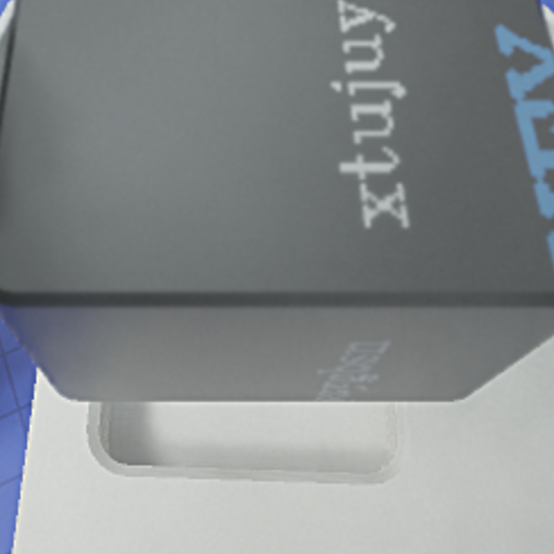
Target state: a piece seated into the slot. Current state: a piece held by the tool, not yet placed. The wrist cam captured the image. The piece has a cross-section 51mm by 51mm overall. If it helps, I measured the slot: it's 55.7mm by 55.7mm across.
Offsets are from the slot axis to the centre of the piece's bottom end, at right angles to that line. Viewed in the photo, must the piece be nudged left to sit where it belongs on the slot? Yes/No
Yes
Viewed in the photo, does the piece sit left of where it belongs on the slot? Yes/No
No
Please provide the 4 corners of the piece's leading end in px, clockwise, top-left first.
(87, 48), (412, 48), (474, 394), (54, 394)
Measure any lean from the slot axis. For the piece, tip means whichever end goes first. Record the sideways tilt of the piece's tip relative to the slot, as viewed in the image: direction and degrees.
Left, 2.6°
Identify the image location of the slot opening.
(247, 312)
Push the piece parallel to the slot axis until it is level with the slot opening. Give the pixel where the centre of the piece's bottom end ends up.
(251, 319)
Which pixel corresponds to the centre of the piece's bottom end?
(256, 199)
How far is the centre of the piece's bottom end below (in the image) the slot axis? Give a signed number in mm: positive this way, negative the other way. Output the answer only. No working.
1.4
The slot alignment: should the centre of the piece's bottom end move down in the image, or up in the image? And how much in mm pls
up, 1.4 mm
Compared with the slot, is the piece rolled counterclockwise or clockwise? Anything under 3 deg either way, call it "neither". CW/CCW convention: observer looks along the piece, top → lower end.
neither
